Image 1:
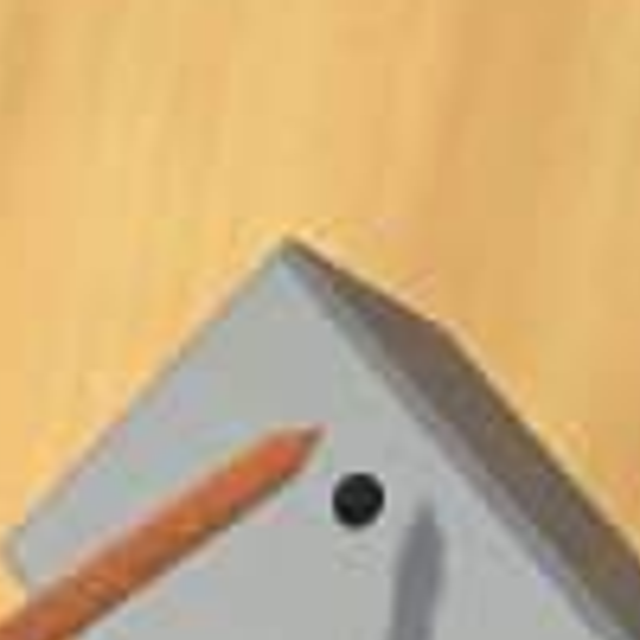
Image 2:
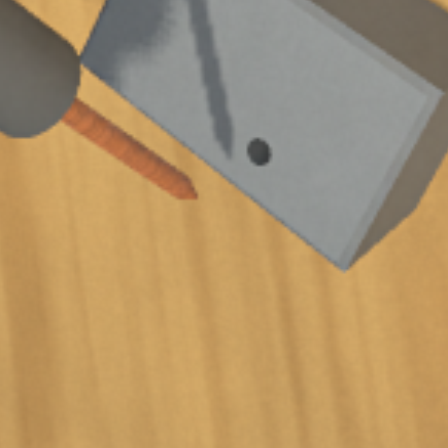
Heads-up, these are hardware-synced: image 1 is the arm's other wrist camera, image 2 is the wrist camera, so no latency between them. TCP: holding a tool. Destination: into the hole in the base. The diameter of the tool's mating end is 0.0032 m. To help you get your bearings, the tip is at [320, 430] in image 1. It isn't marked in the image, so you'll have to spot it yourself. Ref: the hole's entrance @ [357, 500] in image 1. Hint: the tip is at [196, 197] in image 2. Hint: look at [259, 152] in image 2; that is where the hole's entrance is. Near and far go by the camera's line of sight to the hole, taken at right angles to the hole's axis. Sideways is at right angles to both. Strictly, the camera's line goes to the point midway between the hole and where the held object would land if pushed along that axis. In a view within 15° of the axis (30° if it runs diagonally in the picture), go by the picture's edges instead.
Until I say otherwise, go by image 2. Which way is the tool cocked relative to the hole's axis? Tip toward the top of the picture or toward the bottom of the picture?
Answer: Down

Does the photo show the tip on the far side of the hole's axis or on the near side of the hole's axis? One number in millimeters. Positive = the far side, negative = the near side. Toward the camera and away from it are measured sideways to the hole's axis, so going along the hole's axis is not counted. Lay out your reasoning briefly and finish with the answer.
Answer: Image 2: tip at [196, 197], hole at [259, 152]
Image 1: tip at [320, 430], hole at [357, 500]
Let g be the gap along the axis, d the offset away from image 2's camera, and s the offset downward in image 2
s ≈ 0.9 mm
In image 2 it looks 10.3 mm out along the axis: 0.53 g + 0.85 d = 10.3
In image 1 it looks 3.8 mm out along the axis: 0.45 g - 0.7 d + 0.55 s = 3.8
Solving: g = 13.3 mm, d = 3.8 mm
Answer: 3.8
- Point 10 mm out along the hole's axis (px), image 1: [292, 473]
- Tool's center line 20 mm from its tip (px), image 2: [126, 149]
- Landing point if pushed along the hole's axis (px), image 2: [243, 169]
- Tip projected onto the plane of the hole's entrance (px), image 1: [405, 469]
